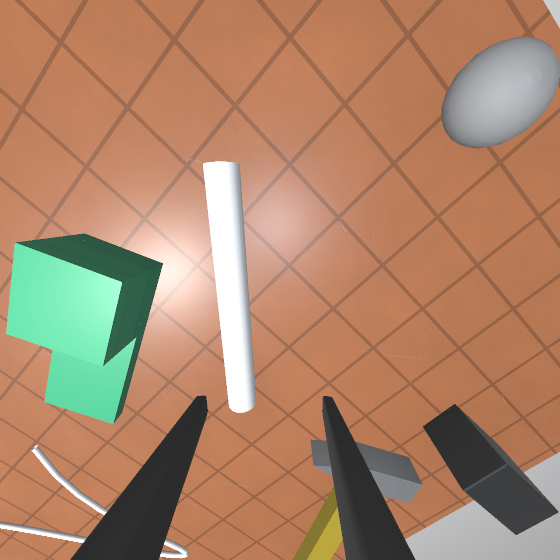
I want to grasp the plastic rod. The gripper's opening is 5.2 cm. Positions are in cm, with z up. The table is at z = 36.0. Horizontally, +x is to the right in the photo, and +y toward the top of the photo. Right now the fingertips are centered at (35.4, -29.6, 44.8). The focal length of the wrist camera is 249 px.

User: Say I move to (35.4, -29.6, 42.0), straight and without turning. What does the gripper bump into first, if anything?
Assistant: Nothing

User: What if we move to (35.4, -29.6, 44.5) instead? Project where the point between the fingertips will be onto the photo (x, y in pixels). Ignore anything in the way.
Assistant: (264, 399)

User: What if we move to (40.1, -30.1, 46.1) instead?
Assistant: (378, 440)

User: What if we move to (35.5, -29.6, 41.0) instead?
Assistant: (270, 355)

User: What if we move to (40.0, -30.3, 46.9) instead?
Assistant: (382, 462)

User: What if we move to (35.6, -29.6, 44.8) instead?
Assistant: (269, 404)

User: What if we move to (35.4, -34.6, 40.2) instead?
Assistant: (271, 413)

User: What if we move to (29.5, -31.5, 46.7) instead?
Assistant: (114, 476)
